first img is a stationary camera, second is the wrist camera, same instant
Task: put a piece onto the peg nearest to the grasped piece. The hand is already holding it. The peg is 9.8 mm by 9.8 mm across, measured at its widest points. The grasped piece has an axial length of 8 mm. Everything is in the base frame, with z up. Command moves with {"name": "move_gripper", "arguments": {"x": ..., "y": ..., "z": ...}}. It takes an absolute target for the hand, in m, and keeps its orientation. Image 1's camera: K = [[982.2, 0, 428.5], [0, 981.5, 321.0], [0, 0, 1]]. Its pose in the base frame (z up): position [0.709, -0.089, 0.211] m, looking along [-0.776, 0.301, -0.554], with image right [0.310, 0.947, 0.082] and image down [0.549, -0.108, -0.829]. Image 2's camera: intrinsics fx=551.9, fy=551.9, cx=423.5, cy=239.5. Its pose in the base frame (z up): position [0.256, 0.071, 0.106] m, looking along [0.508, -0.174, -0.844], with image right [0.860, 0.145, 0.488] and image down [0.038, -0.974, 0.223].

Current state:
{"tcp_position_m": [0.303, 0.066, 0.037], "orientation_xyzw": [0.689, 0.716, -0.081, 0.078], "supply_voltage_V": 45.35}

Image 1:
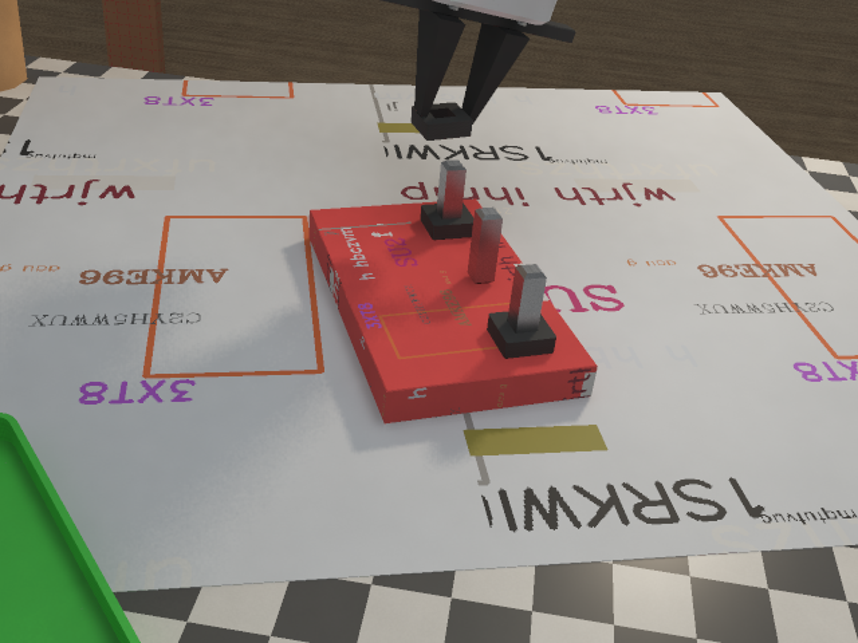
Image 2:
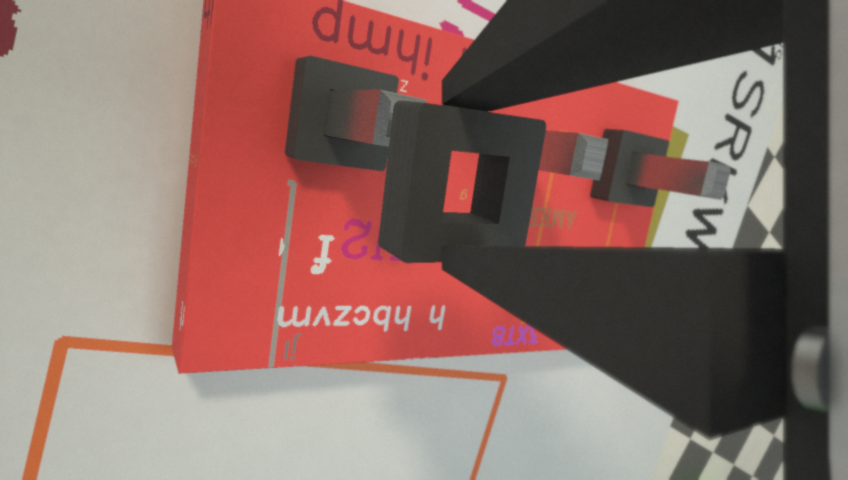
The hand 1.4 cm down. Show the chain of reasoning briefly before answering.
Now at [0.303, 0.066, 0.037]
Move by [0.000, 0.000, -0.014]
x: 0.303 + 0.000 = 0.303
y: 0.066 + 0.000 = 0.066
z: 0.037 - 0.014 = 0.023
So: {"name": "move_gripper", "arguments": {"x": 0.303, "y": 0.066, "z": 0.023}}
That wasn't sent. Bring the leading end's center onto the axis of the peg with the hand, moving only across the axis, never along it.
{"name": "move_gripper", "arguments": {"x": 0.303, "y": 0.074, "z": 0.037}}
